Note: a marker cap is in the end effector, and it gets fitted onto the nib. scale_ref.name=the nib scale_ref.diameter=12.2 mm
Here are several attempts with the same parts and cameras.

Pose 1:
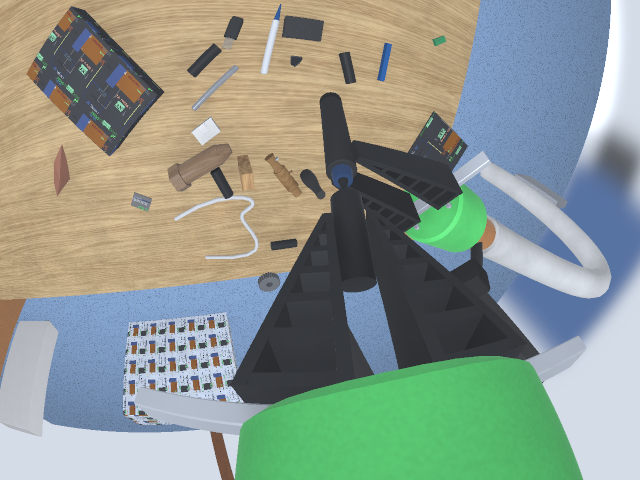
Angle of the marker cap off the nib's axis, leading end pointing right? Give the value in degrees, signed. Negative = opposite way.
0

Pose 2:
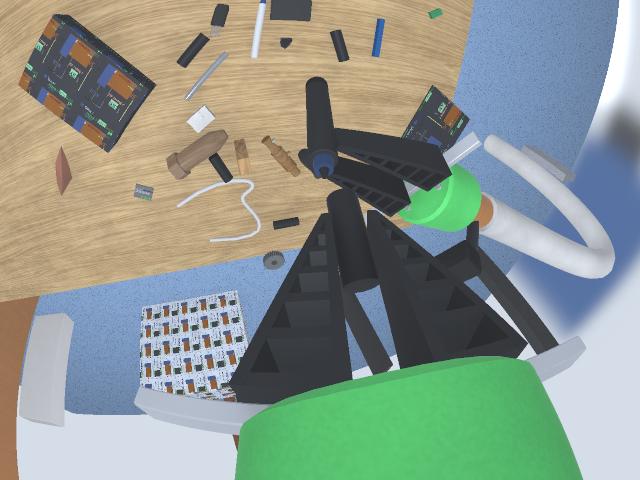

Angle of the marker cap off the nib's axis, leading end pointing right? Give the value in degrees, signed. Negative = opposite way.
-5

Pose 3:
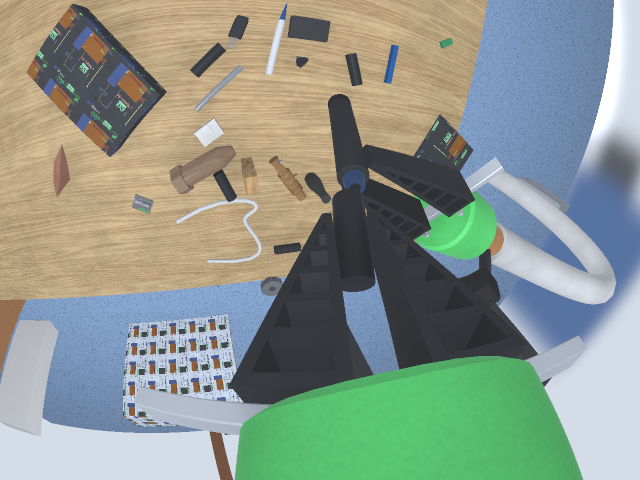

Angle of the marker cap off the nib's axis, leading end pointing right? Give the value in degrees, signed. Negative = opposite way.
1

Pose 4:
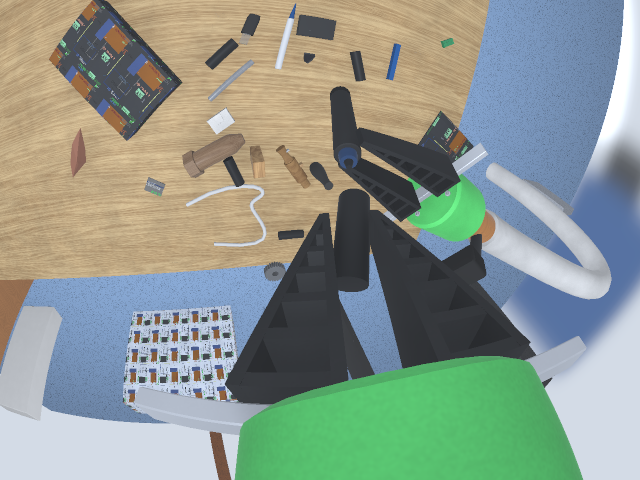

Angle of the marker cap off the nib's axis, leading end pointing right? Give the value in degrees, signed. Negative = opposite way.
7

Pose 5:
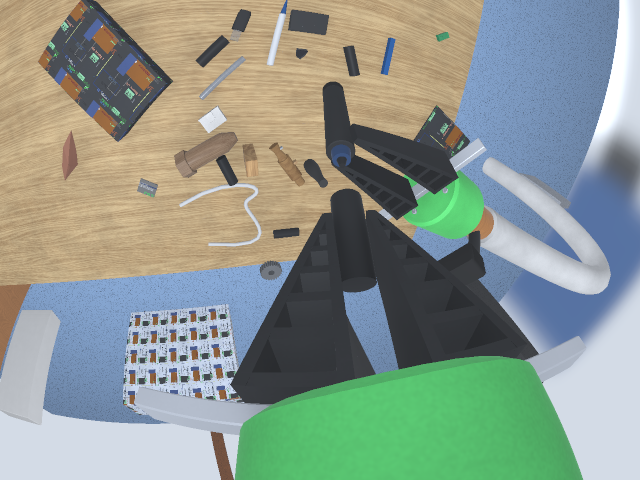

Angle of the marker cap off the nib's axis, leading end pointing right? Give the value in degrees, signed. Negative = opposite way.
-2
